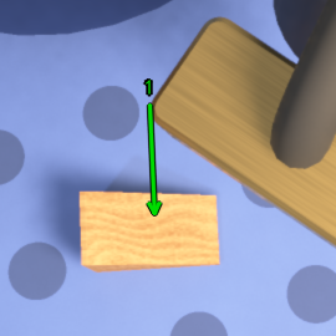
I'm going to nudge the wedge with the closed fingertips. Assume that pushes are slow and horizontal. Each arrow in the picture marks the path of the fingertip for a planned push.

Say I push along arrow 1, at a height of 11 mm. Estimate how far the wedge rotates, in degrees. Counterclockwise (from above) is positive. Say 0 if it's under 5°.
-23
